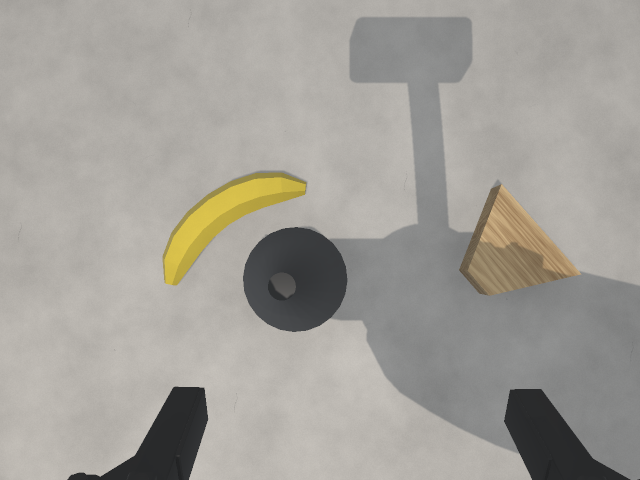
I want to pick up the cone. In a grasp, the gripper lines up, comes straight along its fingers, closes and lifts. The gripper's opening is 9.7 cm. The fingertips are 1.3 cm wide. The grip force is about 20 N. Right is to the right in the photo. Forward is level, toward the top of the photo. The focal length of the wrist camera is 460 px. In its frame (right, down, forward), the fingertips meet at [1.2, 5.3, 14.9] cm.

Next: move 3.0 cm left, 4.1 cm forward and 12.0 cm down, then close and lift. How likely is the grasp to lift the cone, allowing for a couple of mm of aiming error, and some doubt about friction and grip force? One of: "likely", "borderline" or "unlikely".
borderline
